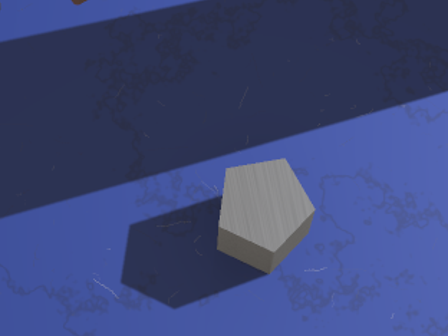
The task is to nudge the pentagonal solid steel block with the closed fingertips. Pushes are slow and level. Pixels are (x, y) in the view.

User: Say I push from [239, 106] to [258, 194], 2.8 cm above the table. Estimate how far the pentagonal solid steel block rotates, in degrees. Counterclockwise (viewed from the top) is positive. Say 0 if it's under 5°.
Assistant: 0
